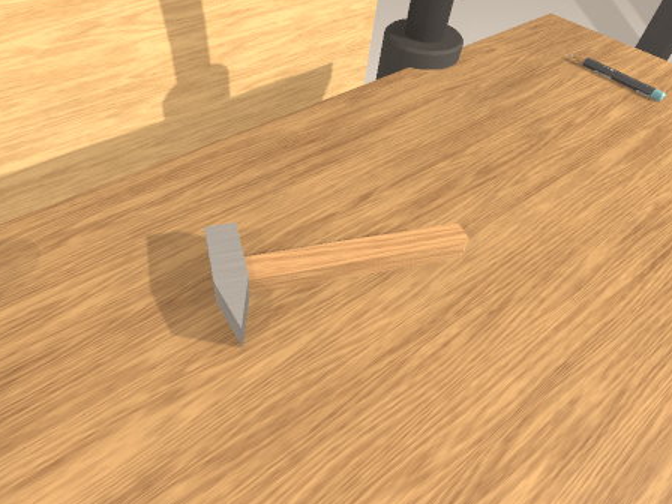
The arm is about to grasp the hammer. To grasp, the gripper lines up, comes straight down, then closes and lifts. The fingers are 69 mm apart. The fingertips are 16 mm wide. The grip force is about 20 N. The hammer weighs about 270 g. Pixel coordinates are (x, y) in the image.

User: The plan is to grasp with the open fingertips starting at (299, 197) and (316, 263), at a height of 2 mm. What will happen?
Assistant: A finger hits the hammer on the way in.
